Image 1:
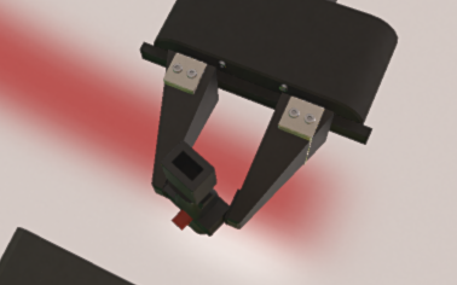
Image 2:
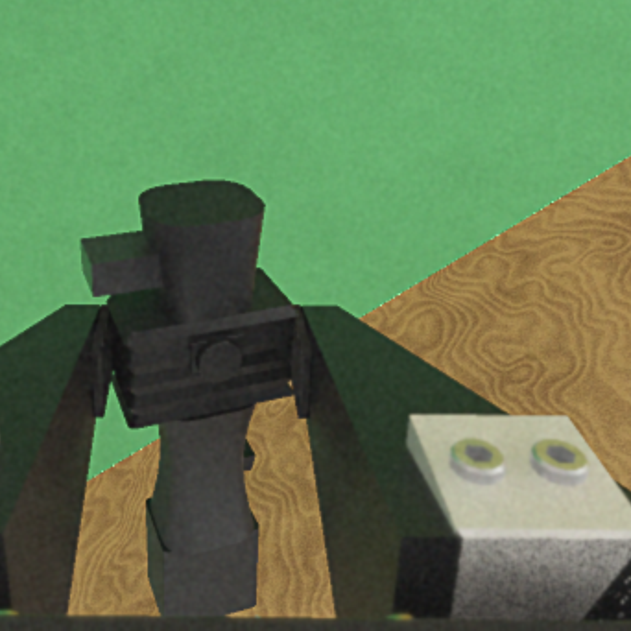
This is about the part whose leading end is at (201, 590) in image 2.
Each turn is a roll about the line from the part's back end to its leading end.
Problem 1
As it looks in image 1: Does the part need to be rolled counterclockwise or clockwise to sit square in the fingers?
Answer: Counterclockwise
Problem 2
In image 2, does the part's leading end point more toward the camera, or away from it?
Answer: Away
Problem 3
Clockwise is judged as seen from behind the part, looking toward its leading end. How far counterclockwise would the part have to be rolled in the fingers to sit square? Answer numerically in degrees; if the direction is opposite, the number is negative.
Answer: -19
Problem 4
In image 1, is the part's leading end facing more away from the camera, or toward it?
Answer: Toward
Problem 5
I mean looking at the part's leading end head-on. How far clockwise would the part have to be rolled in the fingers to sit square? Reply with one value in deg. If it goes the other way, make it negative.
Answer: -19
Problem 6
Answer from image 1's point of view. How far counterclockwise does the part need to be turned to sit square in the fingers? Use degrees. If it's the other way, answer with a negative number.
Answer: 19
